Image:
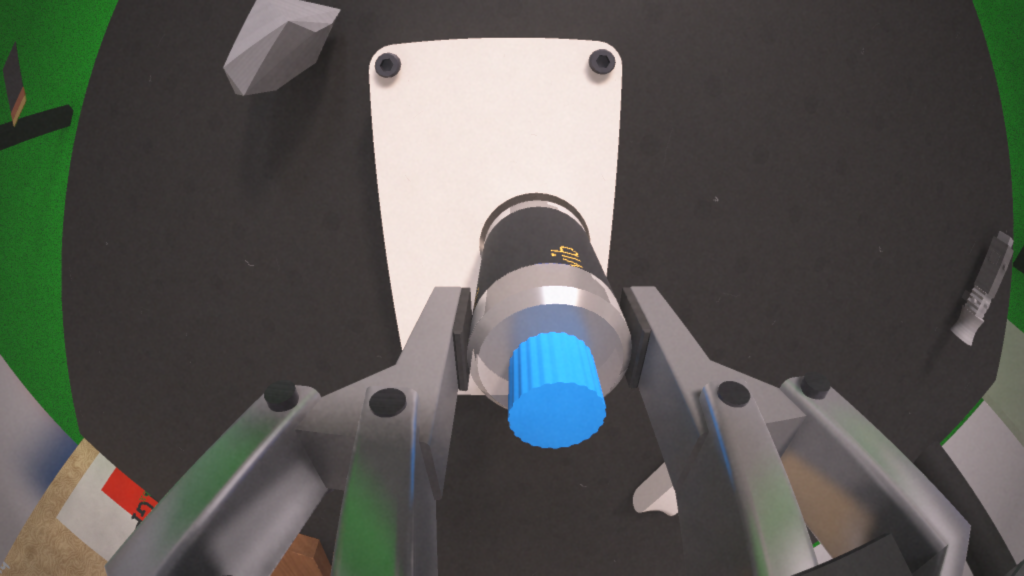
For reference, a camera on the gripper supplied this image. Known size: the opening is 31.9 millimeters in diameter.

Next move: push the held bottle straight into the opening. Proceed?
Yes. It's lined up and straight, so slide it straight in.
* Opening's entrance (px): (535, 246)
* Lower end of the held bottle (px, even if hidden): (535, 248)
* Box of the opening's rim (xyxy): [479, 193, 590, 295]
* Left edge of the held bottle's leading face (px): (492, 254)
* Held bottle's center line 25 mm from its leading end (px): (541, 290)
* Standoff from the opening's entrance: 0.9 mm
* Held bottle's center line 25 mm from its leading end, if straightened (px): (541, 290)
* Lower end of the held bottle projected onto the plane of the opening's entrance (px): (535, 246)
